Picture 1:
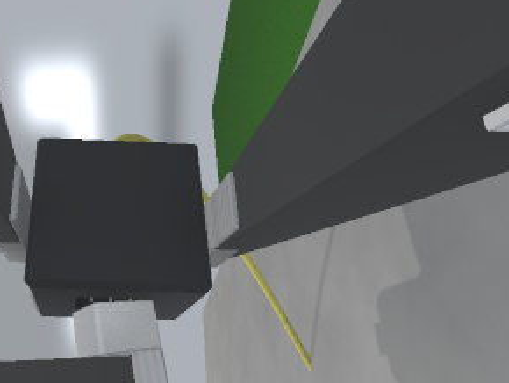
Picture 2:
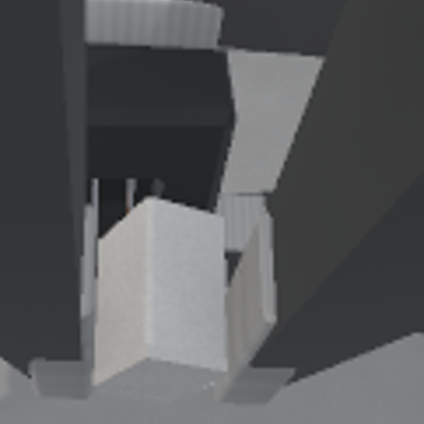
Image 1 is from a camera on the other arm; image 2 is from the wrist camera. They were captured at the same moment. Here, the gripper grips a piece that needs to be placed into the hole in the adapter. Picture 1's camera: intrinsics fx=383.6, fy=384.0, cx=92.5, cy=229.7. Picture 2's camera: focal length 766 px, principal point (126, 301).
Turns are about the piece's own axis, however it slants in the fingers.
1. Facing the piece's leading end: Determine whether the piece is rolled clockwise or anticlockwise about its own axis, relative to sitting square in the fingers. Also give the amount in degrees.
Anticlockwise, 24°

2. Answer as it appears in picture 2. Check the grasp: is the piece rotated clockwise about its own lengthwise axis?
Yes

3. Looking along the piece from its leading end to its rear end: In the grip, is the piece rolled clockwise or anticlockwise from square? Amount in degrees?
Anticlockwise, 24°
